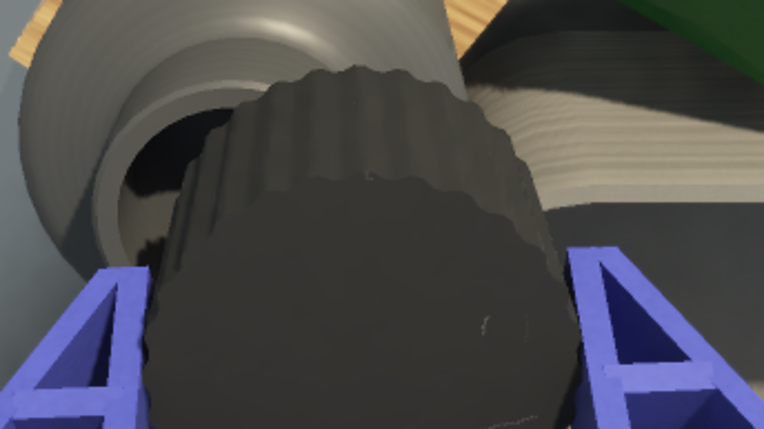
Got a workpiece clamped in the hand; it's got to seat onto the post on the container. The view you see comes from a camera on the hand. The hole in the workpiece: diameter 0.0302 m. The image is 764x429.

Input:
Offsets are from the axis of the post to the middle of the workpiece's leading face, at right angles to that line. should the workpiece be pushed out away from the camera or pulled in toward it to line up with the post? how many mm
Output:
pushed out away from the camera, 2.2 mm
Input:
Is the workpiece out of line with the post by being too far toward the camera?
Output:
Yes
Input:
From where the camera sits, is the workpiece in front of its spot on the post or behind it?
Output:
in front
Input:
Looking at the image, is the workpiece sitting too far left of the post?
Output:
No
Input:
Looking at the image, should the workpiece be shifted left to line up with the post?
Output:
Yes
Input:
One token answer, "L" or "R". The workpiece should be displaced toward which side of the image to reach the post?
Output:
L
